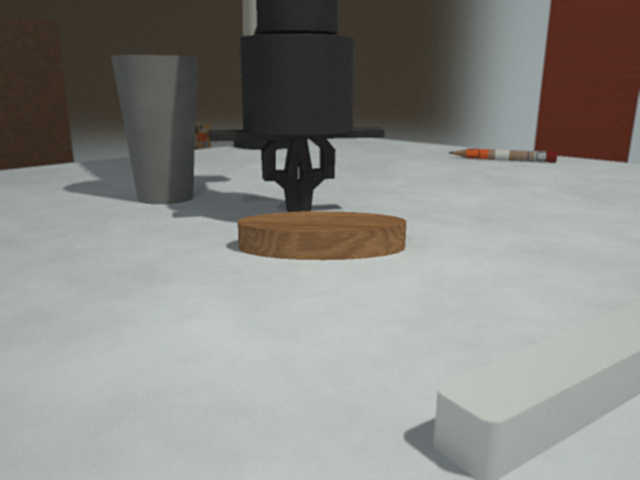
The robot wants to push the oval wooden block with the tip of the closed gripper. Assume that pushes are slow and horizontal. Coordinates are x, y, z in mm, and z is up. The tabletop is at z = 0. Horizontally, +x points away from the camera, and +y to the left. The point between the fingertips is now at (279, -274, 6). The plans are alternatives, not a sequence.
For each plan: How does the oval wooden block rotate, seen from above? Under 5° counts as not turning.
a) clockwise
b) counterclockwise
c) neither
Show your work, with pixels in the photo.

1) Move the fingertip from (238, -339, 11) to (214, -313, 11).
Center of mass: (322, 234)
Path: (397, 217) to (359, 227)
Looking along the push, its line passes 11 mm left of the center of mass.
Pushing on the left turns it clockwise.
Answer: a

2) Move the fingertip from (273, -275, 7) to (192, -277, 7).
Center of mass: (322, 234)
Path: (299, 211) to (298, 245)
Looking along the push, its line passes 14 mm right of the center of mass.
Pushing on the right turns it counterclockwise.
Answer: b

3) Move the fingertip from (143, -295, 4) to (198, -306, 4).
Center of mass: (322, 234)
Path: (331, 279) to (349, 246)
Looking along the push, its line passes 17 mm right of the center of mass.
Pushing on the right turns it counterclockwise.
Answer: b
